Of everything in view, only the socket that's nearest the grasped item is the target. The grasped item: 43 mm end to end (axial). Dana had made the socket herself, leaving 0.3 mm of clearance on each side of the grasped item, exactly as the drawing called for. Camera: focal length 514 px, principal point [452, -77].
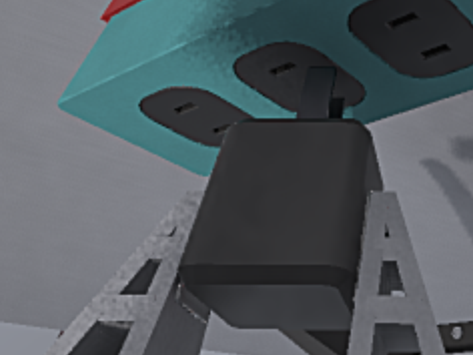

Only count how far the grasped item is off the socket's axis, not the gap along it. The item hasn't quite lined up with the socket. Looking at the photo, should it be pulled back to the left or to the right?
It should be pulled back to the left.
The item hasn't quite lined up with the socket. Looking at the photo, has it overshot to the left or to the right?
It has overshot to the right.
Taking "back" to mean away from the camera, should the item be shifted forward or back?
back
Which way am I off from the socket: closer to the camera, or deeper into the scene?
Closer to the camera.
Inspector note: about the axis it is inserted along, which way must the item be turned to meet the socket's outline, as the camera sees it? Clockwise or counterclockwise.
counterclockwise
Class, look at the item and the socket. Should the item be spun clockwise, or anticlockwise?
anticlockwise
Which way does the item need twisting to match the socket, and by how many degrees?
Counterclockwise, 31°
